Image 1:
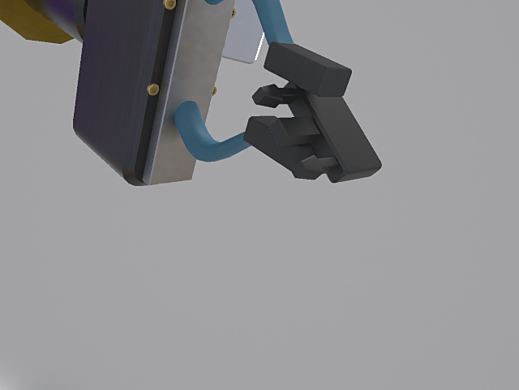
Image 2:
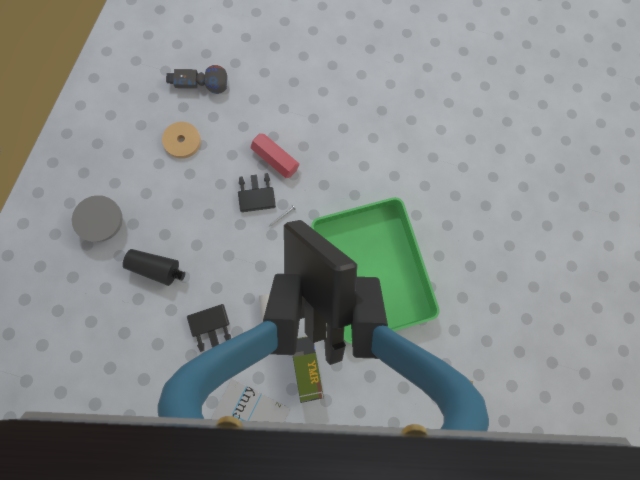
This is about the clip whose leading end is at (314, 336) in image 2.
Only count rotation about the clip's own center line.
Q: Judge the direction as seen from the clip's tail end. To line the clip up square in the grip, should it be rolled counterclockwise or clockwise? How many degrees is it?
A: 30° clockwise
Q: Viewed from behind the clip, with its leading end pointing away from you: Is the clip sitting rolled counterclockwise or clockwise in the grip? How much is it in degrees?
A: 30° counterclockwise
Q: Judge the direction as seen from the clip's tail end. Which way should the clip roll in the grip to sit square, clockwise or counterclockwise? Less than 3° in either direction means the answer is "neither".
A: clockwise
